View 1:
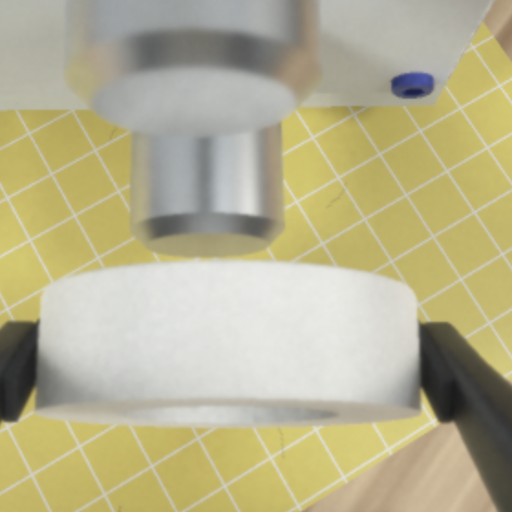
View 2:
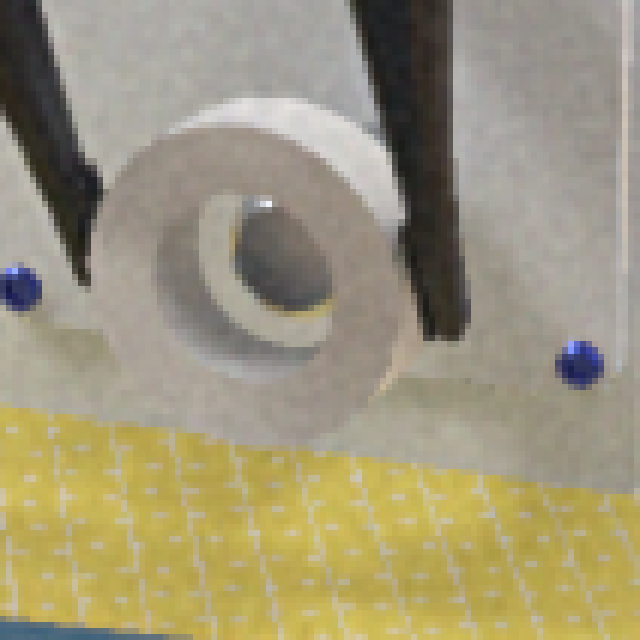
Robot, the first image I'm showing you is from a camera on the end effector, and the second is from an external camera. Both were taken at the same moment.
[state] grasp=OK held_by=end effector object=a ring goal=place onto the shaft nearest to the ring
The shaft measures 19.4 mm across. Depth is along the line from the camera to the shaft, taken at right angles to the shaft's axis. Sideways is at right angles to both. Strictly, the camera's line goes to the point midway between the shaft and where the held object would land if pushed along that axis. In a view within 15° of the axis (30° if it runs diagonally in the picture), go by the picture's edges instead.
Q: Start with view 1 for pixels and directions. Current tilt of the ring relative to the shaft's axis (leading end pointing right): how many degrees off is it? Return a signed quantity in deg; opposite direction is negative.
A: 1.1

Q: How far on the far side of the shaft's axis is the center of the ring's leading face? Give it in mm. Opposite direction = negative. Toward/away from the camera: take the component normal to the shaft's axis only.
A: -3.2

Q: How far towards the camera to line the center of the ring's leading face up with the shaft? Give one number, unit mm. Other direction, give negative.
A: -3.2

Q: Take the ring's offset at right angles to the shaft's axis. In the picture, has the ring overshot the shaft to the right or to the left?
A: It has overshot to the right.

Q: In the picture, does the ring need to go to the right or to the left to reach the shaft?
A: It needs to go to the left.

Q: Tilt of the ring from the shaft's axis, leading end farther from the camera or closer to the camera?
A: Farther

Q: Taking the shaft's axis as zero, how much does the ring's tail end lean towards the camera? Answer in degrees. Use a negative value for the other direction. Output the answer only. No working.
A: 1.8
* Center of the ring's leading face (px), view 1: [229, 299]
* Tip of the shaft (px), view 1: [207, 246]
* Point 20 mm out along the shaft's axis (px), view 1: [208, 411]
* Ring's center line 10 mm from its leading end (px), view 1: [228, 385]
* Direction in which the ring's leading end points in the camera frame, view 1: [0.00, -0.95, 0.31]
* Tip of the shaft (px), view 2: [289, 257]
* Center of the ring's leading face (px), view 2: [285, 255]
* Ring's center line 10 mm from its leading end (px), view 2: [254, 279]
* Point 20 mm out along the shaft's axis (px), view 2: [229, 309]
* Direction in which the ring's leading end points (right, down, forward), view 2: [0.25, -0.29, 0.92]
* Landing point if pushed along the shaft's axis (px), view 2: [306, 237]
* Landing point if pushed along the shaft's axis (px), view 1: [228, 240]
